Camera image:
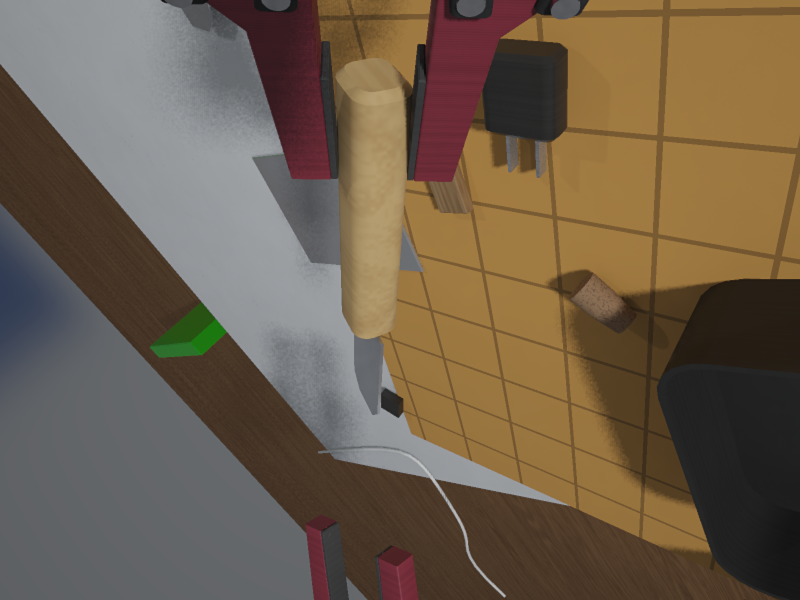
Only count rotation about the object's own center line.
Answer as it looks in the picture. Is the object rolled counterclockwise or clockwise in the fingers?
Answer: counterclockwise

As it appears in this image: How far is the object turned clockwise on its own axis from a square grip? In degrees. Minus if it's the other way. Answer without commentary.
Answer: -24

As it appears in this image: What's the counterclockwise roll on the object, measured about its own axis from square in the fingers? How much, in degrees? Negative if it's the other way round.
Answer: 24

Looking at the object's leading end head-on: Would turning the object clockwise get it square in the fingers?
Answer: no
